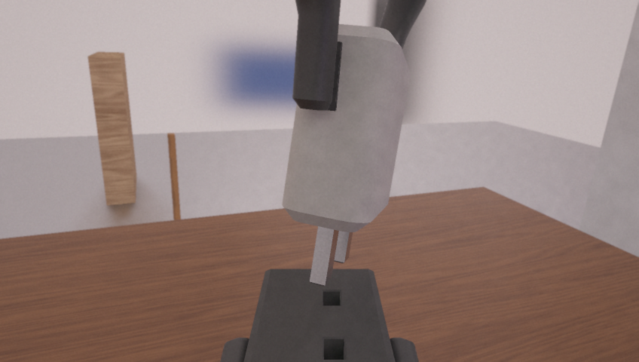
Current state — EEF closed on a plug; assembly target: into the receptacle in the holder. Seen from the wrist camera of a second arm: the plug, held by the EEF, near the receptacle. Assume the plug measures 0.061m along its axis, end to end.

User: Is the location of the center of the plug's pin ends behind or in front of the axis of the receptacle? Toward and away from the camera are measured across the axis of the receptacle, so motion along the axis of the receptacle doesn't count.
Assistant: behind
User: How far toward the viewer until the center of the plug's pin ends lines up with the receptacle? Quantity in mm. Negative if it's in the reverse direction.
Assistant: 4.7
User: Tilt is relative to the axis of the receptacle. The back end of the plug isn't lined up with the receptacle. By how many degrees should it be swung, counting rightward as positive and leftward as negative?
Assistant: -8°
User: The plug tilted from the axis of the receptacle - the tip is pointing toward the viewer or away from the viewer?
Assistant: toward
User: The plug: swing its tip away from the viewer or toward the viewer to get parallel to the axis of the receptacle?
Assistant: away
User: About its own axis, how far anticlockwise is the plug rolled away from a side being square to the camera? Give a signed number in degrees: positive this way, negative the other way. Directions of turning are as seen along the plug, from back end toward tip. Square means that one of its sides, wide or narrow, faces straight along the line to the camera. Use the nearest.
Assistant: -11
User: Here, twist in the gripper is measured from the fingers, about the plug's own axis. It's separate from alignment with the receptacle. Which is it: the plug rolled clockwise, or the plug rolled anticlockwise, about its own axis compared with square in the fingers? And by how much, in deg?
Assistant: 7° anticlockwise
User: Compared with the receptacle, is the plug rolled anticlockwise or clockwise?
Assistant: clockwise
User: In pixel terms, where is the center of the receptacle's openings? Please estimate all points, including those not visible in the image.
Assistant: x=332, y=320
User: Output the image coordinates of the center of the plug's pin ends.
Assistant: x=331, y=269
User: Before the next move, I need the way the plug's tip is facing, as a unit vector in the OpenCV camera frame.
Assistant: [-0.15, 0.98, 0.11]
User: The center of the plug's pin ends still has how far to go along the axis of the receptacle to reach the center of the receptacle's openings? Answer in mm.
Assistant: 13.0 mm
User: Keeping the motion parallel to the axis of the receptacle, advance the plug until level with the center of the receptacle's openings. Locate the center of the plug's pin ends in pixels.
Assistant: x=330, y=310
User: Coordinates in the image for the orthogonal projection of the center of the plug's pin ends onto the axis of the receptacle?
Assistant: x=333, y=278
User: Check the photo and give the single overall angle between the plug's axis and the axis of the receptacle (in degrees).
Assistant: 15
